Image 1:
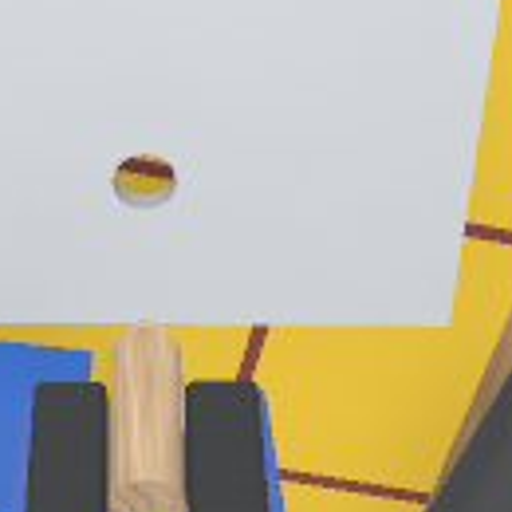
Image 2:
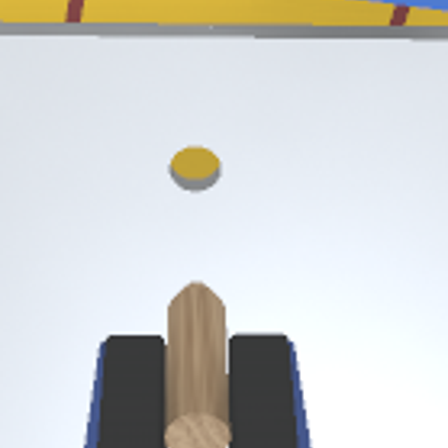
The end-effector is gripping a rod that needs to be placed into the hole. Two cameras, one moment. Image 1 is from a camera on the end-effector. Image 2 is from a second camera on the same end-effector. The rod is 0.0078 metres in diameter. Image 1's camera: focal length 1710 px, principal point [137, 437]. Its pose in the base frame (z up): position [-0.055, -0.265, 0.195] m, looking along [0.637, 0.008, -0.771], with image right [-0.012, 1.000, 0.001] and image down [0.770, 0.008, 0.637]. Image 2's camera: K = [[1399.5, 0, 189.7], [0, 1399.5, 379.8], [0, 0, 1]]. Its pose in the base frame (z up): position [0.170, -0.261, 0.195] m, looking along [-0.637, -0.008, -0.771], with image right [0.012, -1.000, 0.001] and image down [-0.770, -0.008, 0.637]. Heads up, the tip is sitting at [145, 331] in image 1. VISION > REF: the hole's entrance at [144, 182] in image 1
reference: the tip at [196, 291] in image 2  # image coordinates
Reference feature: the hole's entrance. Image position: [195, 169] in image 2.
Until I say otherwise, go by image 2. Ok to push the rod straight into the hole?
Yes. It's lined up and straight, so push it straight in.
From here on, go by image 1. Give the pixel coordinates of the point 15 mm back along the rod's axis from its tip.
[146, 416]
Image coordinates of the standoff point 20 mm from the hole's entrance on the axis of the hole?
[145, 271]
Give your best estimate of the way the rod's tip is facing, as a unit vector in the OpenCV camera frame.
[0.00, -0.64, 0.77]
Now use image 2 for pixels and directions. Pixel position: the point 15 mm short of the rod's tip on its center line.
[197, 360]
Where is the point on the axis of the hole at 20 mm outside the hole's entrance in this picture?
[196, 241]
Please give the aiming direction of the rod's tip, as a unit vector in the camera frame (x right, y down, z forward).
[0.00, -0.64, 0.77]
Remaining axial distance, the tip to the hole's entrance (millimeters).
32.1 mm
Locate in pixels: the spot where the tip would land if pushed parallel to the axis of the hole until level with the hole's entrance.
[195, 169]
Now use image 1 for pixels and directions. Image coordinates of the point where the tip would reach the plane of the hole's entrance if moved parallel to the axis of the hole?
[144, 182]
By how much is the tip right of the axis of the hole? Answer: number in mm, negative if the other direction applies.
0.0
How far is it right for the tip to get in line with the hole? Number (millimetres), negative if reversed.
0.0
